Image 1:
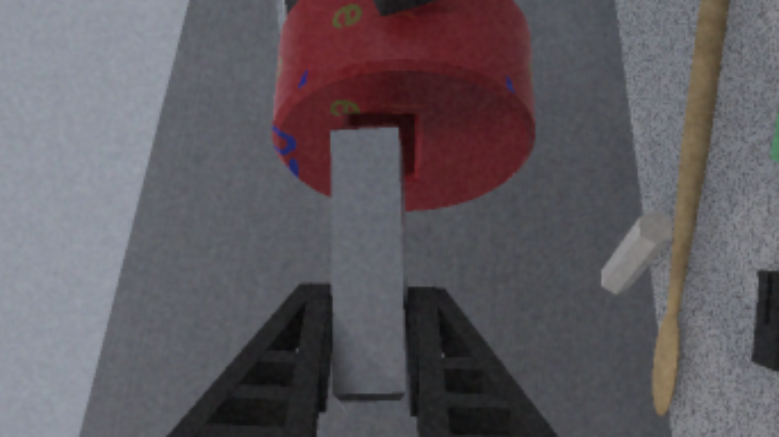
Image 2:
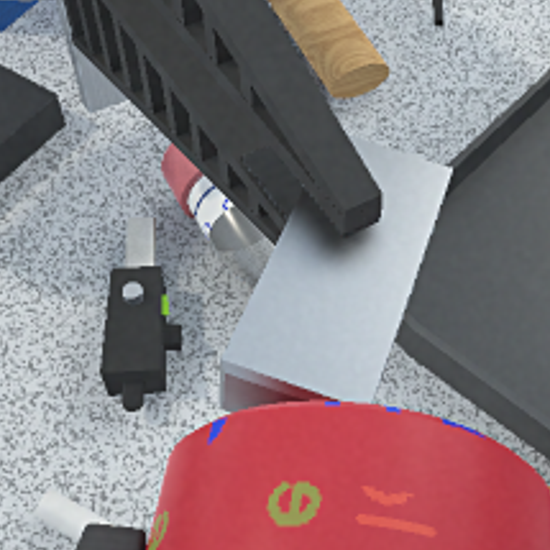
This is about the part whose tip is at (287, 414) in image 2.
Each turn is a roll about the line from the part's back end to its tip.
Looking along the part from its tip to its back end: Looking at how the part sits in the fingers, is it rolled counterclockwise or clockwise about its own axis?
Clockwise
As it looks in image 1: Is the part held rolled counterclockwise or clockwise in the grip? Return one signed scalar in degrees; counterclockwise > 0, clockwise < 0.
5.0
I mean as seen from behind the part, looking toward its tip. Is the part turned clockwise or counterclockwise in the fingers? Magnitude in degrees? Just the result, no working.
5.0 degrees counterclockwise
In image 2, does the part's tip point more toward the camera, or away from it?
Toward
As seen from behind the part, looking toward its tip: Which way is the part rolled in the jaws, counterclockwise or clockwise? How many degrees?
5.0 degrees counterclockwise
